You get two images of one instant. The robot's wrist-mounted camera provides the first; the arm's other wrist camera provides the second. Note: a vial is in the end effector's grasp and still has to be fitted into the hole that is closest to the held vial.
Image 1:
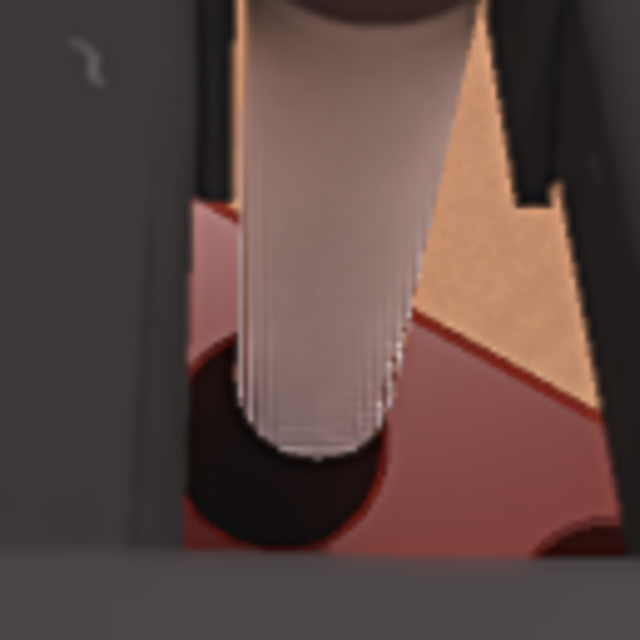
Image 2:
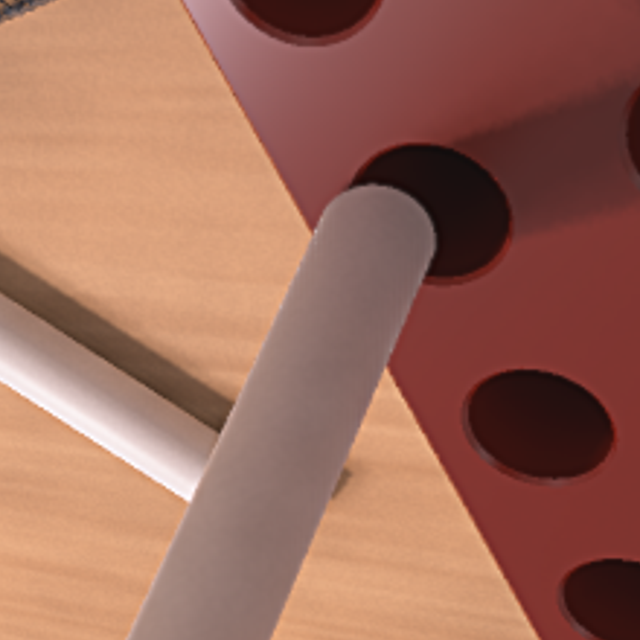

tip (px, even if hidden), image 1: (315, 381)
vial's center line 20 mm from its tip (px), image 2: (312, 382)
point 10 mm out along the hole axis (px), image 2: (388, 288)
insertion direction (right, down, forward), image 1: [-0.07, 0.45, 0.89]
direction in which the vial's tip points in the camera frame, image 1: [0.02, 0.45, 0.89]
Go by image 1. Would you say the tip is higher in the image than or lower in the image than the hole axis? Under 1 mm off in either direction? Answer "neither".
higher
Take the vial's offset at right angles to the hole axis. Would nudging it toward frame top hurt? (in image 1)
Yes
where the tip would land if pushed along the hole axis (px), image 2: (382, 223)
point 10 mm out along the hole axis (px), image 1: (292, 405)
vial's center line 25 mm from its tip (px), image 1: (326, 284)
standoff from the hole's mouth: 0.6 mm
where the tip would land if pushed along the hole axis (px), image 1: (314, 383)
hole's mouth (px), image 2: (428, 216)
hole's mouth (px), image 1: (277, 439)
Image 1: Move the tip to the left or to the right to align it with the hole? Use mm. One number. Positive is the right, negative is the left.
-2.7
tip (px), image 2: (380, 227)
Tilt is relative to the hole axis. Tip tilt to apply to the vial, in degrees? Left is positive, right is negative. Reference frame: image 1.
+5.0°
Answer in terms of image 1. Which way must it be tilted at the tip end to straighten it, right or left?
left
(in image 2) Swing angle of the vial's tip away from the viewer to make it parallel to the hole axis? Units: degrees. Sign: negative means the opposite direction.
+1.1
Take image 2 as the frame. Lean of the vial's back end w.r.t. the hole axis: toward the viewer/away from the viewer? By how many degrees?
away, 1.1°
